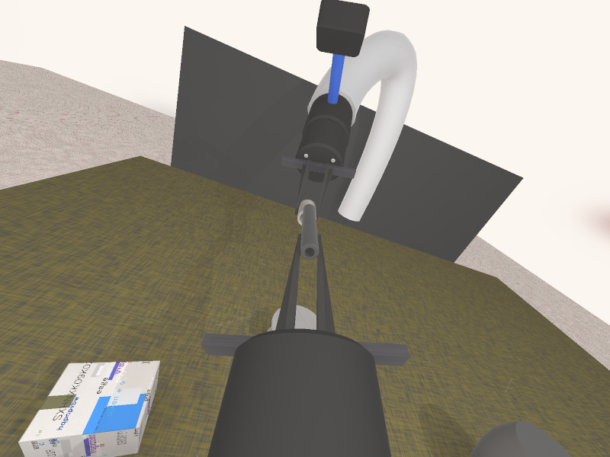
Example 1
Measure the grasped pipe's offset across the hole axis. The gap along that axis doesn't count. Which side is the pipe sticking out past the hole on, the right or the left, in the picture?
right
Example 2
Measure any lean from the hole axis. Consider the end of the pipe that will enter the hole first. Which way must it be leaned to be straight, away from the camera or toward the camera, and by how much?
Toward the camera, 6.1°
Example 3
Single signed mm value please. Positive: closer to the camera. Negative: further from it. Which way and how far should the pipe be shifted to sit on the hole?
-11.5
